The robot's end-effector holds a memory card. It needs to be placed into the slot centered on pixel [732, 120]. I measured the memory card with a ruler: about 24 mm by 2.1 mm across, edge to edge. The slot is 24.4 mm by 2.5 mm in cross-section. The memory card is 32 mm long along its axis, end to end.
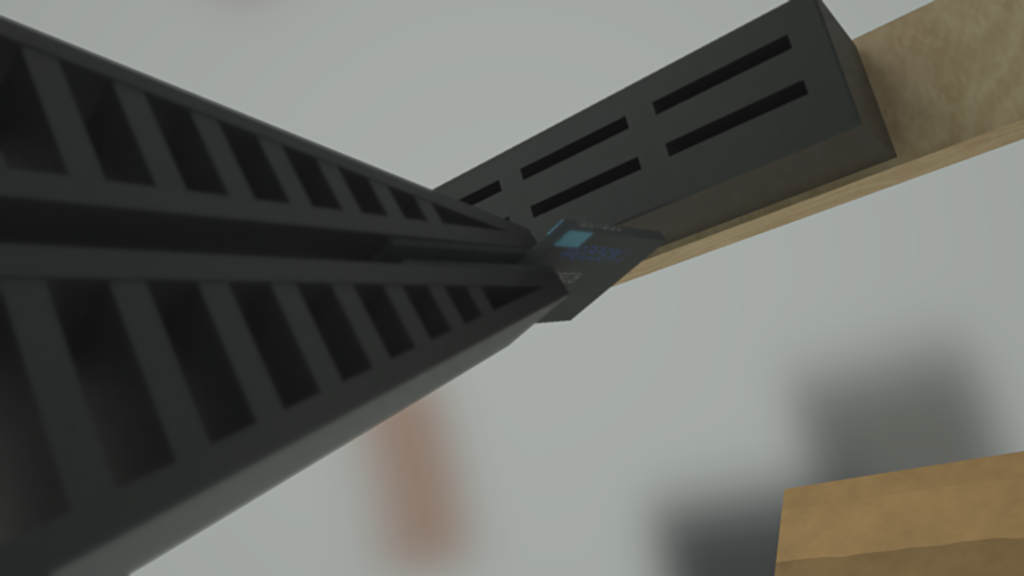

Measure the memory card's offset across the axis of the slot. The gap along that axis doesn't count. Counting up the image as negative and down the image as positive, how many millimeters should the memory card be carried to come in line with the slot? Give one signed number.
-30.7 mm

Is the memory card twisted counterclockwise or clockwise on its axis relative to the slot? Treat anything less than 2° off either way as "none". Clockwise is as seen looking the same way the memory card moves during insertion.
counterclockwise

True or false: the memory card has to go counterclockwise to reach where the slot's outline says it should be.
False.

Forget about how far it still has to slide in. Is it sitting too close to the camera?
No

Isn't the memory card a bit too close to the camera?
No

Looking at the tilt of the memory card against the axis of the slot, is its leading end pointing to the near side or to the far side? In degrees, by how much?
0°

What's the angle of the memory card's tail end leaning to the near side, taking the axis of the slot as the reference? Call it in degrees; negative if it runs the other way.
0
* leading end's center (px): (614, 277)
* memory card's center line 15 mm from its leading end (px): (570, 277)
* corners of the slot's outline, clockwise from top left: (664, 143), (803, 79), (808, 94), (669, 157)
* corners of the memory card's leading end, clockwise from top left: (565, 311), (660, 231), (667, 240), (571, 320)
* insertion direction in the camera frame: [0.58, 0.00, 0.82]
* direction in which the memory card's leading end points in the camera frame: [0.58, -0.01, 0.81]
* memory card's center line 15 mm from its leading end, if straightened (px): (571, 277)
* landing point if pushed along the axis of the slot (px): (619, 277)
